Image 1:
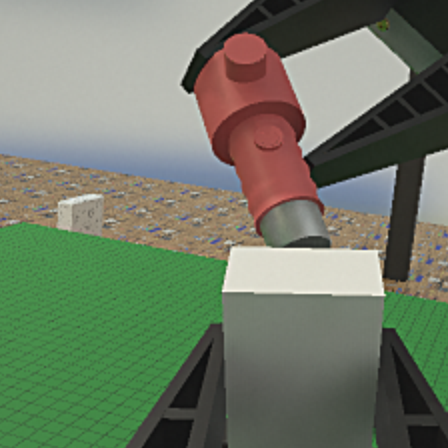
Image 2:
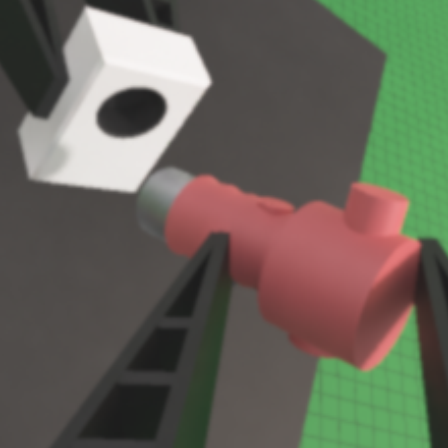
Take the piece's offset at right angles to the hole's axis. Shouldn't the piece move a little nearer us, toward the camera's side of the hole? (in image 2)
Yes
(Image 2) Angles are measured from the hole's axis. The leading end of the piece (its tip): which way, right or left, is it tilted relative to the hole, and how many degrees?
Left, 34°
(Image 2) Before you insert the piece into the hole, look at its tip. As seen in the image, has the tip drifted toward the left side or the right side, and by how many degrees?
The left side, 34 degrees
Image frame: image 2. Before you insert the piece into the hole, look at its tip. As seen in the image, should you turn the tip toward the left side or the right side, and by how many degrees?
The right side, 34 degrees
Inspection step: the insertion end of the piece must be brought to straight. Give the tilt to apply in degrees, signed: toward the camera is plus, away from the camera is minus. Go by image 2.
11°
